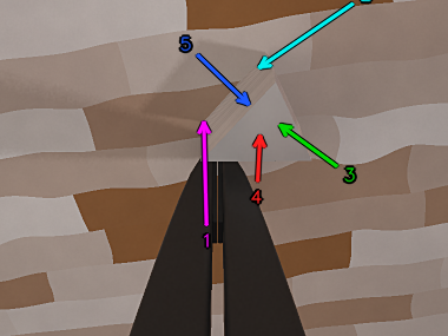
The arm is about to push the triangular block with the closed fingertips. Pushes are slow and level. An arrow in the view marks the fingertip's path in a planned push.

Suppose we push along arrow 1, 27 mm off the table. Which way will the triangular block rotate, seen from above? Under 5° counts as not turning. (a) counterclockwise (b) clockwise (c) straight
b
